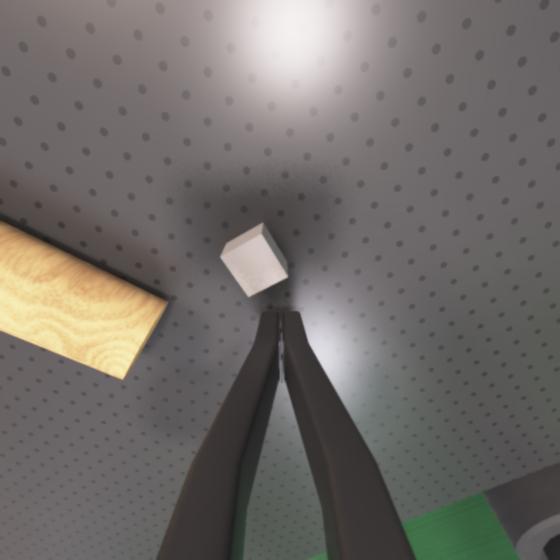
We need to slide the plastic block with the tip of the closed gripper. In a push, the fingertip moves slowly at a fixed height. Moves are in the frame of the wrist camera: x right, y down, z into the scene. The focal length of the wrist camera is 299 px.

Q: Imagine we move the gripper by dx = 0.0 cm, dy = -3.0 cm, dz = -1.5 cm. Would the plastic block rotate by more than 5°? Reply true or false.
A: true

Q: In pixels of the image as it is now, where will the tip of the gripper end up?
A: [281, 269]

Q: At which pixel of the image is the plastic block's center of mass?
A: [255, 259]

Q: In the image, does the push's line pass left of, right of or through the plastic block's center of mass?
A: Right of it
